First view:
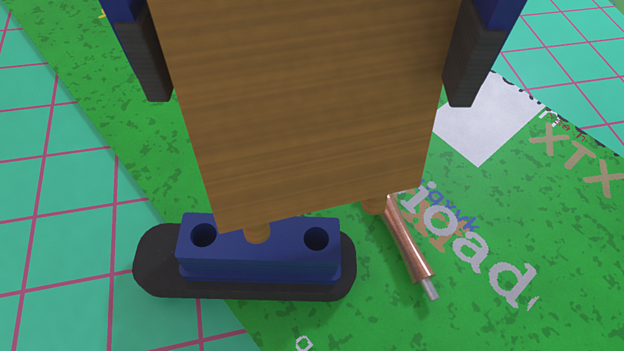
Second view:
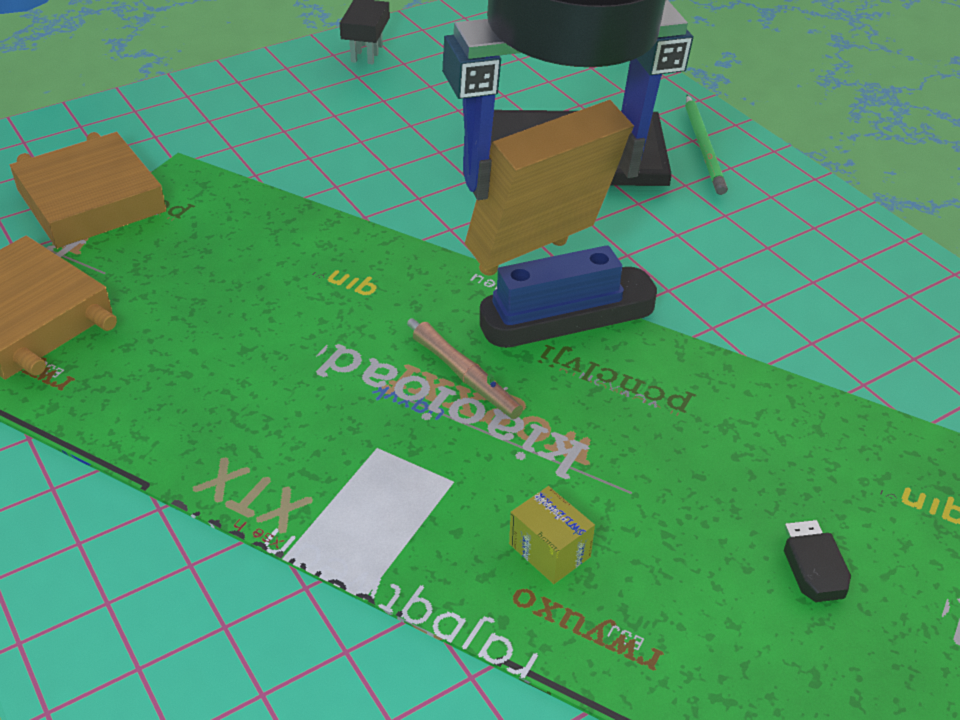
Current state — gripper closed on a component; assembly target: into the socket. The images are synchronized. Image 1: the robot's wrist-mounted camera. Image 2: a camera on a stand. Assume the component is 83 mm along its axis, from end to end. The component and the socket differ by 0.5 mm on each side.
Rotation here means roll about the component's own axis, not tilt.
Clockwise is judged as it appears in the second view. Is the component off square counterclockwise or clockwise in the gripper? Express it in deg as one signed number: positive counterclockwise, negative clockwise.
16
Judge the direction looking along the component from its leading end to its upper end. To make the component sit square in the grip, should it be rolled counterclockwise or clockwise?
Counterclockwise
